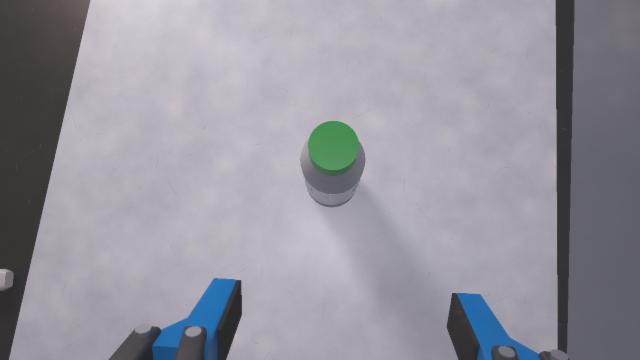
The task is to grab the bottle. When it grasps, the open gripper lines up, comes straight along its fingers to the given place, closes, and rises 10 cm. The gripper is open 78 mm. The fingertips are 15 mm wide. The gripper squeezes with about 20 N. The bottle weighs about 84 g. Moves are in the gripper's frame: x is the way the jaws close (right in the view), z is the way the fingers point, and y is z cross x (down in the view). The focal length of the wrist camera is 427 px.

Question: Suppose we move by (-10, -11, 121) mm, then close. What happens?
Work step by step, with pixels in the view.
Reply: Open fingertips: (267, 171) and (390, 178)
Their height above the table: 66 mm
Way in: clear.
The fingers overlap it by 24 mm from their tips.
Width at the pads: 40 mm
Once gripped, the pads press on it about 5° from head-on.
Weight: about 84 g
Center of mass: (332, 168)
The pads can hold that.
Answer: It's held firmly, and lifts cleanly.
